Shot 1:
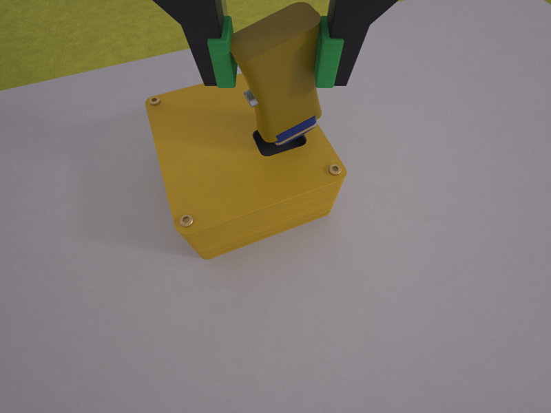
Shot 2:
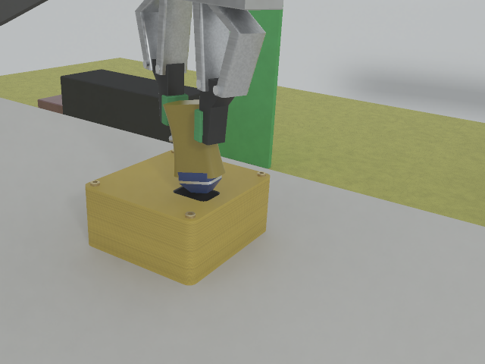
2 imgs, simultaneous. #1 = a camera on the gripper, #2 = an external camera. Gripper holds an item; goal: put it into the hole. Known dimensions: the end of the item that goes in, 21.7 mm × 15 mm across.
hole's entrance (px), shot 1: [279, 137]
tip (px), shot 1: [291, 133]
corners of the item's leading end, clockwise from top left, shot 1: [277, 133], [298, 122], [306, 133], [284, 144]
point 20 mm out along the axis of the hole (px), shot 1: [280, 105]
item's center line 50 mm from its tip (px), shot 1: [273, 33]
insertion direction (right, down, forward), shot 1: [0.00, 0.45, 0.89]
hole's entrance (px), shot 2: [196, 192]
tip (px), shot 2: [201, 190]
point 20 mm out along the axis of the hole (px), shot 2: [197, 160]
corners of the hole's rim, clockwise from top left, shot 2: [171, 191], [189, 183], [221, 192], [204, 202]
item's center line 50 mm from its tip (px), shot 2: [189, 104]
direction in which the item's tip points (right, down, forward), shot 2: [0.11, 0.95, 0.29]
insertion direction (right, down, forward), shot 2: [-0.05, 0.93, 0.38]
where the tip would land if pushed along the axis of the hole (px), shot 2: [201, 195]
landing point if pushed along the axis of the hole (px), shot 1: [291, 137]

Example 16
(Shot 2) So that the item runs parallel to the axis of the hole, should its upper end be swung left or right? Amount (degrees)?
right, 9°

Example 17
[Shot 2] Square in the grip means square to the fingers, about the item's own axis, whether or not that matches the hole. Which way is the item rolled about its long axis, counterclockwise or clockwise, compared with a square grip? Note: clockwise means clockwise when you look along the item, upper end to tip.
counterclockwise

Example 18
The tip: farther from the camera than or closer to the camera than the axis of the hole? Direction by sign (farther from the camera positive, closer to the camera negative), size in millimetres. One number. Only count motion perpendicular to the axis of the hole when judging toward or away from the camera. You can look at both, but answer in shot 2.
-5.0

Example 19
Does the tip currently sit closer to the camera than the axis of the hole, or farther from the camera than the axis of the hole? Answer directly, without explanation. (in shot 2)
closer

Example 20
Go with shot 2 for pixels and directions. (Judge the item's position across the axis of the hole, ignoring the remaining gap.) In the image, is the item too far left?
No

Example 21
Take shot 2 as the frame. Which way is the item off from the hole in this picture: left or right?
right

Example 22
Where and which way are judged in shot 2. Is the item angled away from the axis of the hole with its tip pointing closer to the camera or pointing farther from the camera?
closer

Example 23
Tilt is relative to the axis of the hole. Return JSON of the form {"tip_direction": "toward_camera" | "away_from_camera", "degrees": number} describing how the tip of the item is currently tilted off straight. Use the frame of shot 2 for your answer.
{"tip_direction": "toward_camera", "degrees": 6}
